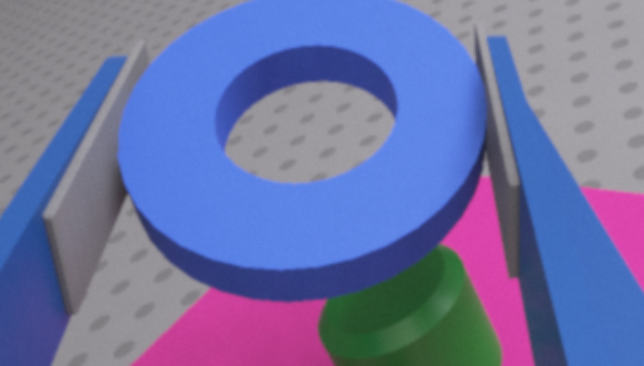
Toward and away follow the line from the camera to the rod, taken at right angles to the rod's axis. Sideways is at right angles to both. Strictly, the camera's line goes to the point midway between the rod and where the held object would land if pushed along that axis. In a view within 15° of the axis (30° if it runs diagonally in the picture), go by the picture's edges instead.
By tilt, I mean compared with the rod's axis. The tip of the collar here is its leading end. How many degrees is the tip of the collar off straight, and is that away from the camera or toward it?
27°, away from the camera
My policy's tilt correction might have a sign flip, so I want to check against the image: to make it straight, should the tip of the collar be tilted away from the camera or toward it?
The tip should be tilted toward the camera.
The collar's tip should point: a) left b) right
b
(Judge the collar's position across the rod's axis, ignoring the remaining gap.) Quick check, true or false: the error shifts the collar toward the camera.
False
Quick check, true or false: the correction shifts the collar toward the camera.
True
